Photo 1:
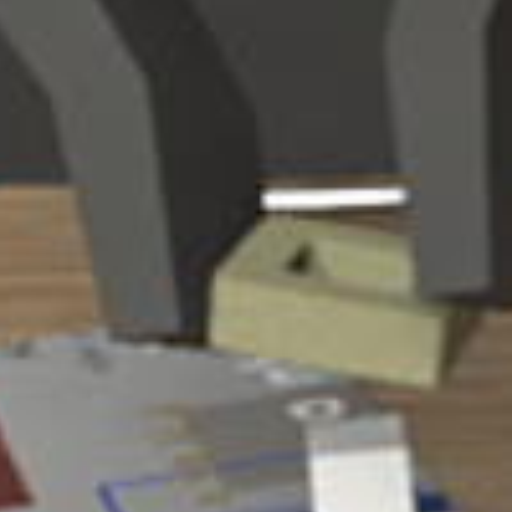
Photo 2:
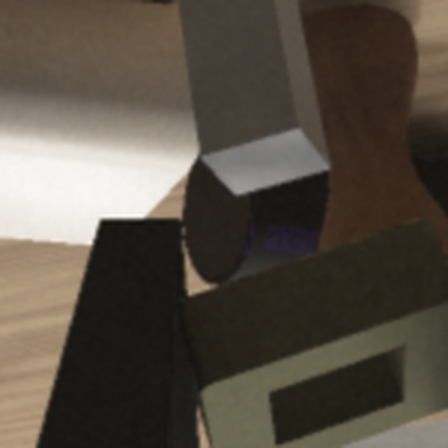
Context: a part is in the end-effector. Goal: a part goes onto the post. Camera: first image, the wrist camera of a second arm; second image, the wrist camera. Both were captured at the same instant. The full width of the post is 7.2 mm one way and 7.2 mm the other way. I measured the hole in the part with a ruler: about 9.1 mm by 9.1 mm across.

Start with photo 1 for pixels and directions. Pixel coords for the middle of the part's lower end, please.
(349, 336)
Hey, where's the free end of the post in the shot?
(355, 436)
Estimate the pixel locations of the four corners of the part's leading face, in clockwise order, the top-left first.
(265, 282), (485, 323), (437, 392), (205, 349)
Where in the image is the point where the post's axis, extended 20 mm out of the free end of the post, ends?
(329, 182)
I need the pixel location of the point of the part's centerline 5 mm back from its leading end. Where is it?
(355, 271)
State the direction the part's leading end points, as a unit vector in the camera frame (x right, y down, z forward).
[-0.15, 0.88, 0.44]
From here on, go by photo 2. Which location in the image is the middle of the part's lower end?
(308, 313)
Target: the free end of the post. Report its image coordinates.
(266, 162)
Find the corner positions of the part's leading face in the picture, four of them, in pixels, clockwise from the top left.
(172, 298), (429, 211), (426, 325), (196, 405)
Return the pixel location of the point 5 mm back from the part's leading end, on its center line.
(335, 388)
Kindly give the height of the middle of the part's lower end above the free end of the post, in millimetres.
9.2 mm
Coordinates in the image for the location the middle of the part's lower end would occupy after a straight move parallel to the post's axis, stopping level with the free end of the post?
(283, 179)
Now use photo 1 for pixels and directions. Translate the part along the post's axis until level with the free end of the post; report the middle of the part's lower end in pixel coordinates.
(360, 451)
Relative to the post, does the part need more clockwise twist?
No.
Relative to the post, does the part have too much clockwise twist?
Yes.
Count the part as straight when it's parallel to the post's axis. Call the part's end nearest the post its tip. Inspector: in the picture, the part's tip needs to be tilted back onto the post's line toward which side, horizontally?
Right
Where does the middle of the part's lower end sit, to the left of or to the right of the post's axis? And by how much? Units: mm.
right, 0.3 mm
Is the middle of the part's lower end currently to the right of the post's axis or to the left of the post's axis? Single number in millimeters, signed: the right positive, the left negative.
0.3
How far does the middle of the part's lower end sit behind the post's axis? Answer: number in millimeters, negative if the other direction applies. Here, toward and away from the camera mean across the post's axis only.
-3.2
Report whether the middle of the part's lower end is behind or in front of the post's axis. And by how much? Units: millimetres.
in front, 3.2 mm
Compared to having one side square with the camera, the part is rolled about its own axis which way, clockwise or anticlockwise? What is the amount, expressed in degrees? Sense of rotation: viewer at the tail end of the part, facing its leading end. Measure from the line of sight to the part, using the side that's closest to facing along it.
clockwise, 12°
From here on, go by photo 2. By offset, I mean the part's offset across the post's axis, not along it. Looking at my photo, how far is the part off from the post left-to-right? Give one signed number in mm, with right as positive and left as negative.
+1.0 mm
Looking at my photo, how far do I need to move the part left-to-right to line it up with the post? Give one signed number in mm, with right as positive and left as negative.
-1.0 mm
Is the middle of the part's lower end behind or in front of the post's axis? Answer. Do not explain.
behind
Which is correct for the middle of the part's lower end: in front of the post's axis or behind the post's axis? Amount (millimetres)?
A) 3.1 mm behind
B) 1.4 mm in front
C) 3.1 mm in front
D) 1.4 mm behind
A
